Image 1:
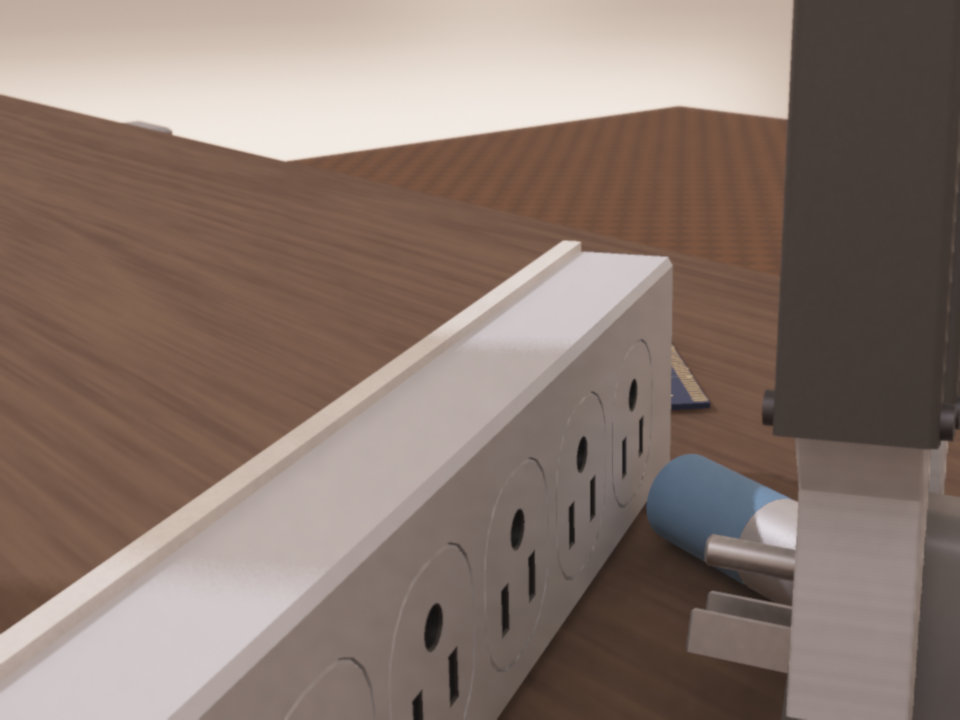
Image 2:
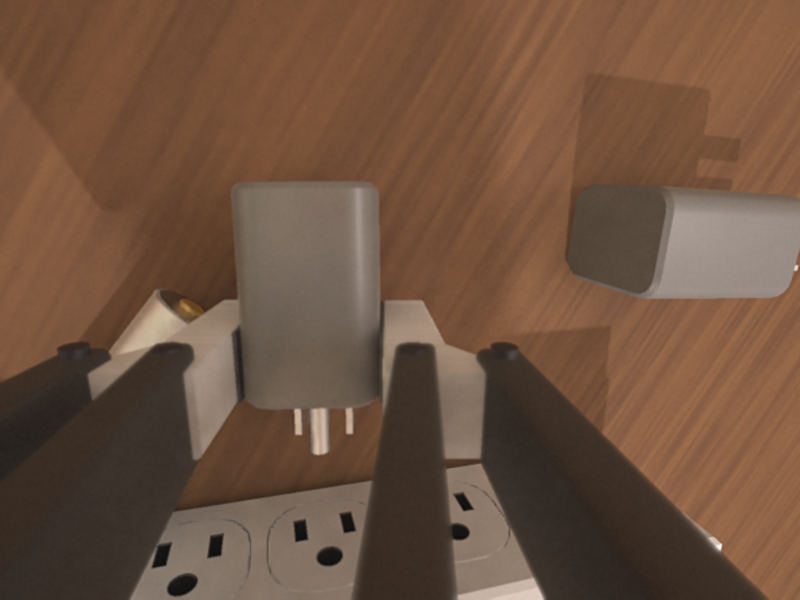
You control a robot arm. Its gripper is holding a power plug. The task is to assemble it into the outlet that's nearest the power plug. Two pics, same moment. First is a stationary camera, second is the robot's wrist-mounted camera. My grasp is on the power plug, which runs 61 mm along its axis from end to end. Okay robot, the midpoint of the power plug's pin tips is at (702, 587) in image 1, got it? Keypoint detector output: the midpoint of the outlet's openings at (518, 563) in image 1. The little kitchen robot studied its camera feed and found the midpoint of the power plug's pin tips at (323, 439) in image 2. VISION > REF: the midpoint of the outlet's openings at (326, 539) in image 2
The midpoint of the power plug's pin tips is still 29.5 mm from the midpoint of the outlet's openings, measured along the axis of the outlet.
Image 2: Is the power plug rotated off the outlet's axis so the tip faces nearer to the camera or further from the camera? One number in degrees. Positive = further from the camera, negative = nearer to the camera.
-3
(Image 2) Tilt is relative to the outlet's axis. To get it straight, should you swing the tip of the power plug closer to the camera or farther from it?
farther
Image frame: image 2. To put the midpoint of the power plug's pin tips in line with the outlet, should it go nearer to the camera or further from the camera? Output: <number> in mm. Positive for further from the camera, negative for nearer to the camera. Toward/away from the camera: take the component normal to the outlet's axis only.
0
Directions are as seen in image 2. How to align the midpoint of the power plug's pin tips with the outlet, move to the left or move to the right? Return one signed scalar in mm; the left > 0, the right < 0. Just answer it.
0
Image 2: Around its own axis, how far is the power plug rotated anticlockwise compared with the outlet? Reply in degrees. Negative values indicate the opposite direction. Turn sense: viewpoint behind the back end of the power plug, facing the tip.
-14
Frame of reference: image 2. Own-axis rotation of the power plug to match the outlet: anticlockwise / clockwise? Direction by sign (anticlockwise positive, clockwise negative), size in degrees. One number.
14
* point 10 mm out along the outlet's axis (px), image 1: (578, 572)
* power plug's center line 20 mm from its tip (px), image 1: (836, 613)
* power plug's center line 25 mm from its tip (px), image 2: (319, 340)
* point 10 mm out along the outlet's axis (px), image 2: (325, 506)
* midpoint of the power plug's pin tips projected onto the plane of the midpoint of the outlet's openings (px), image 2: (326, 540)
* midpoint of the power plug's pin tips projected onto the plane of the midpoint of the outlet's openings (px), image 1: (518, 561)
